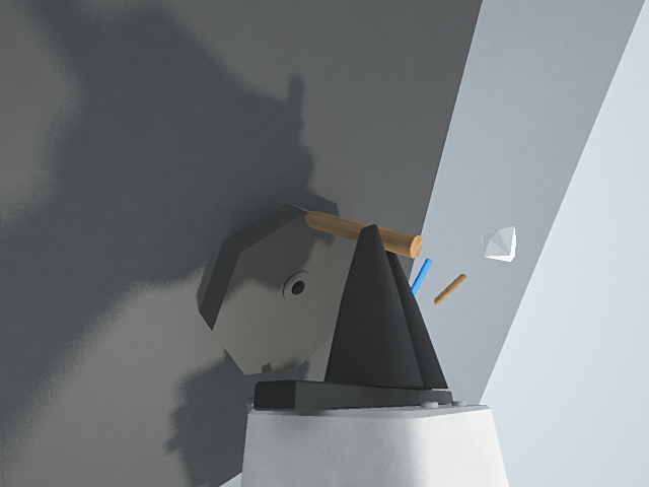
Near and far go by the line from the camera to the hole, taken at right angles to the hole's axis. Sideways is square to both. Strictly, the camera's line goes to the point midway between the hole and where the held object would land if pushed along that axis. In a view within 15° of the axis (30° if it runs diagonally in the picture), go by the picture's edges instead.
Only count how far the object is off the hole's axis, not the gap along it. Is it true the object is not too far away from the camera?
Yes
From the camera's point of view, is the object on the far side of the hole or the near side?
The near side
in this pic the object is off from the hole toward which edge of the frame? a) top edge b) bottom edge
a
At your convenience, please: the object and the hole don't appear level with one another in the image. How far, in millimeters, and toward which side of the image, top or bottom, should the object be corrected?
Toward the bottom, 40.9 mm
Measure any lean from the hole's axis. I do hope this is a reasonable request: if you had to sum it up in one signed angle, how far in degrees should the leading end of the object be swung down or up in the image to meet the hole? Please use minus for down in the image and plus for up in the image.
+5.8°
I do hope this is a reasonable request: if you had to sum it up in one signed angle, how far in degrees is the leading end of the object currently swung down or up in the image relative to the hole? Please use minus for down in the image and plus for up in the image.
-5.8°
